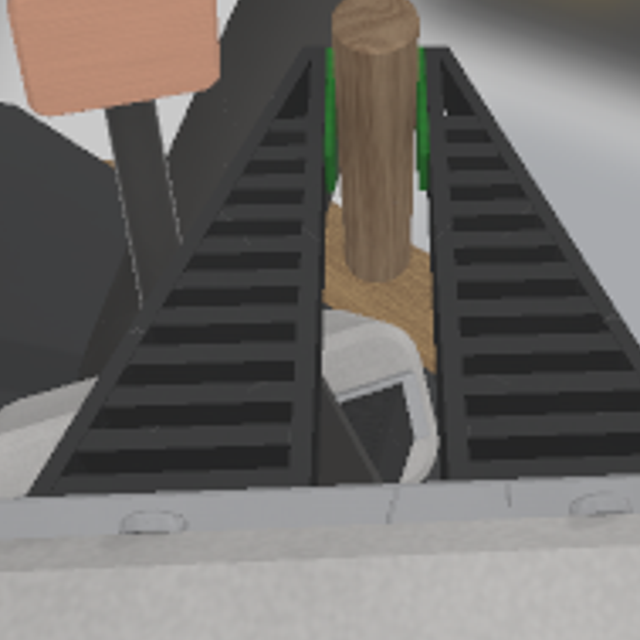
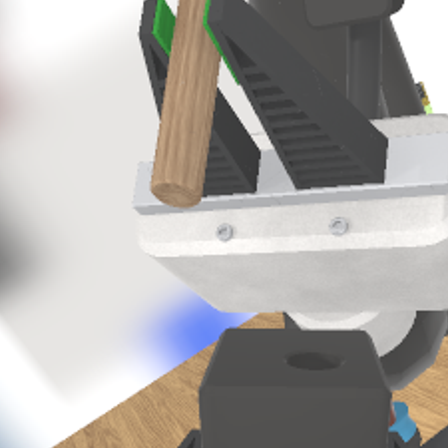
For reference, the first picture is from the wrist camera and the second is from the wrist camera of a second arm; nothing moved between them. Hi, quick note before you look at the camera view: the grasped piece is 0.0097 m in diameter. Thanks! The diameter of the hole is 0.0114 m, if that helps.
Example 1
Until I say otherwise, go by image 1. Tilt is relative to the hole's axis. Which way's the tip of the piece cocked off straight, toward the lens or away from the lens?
Away
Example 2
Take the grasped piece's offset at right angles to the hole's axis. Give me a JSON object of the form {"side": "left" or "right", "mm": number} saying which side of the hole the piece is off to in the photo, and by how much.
{"side": "right", "mm": 28.5}
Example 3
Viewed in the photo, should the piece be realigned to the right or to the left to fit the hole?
Left
